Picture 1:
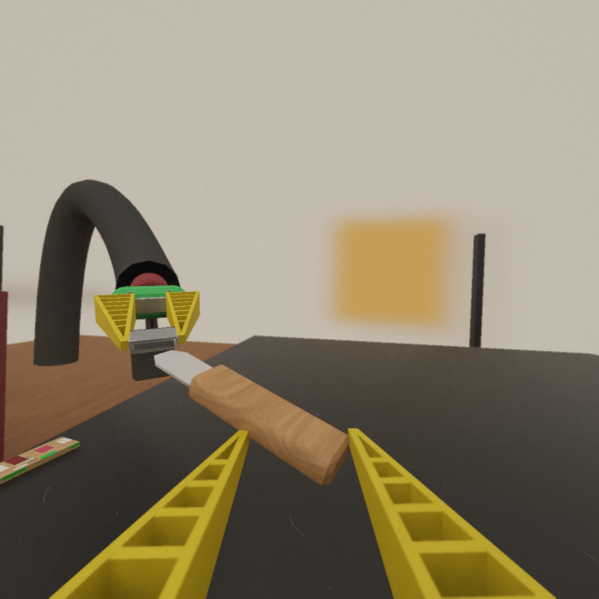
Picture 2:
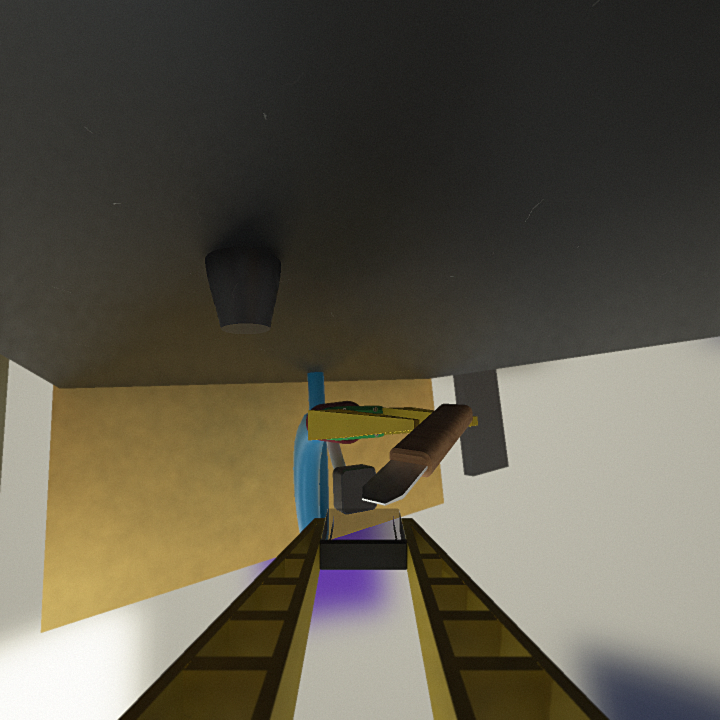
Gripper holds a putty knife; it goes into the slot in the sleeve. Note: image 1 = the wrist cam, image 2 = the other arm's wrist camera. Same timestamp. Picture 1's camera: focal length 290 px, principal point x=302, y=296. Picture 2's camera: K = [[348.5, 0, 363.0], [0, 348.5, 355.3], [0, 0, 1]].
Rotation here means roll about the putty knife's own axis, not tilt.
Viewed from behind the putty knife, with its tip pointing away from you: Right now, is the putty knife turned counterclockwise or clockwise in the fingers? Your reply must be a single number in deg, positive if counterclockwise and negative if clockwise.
-23

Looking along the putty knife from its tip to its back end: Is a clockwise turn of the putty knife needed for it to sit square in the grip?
yes

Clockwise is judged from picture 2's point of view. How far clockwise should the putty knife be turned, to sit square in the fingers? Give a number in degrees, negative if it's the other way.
23
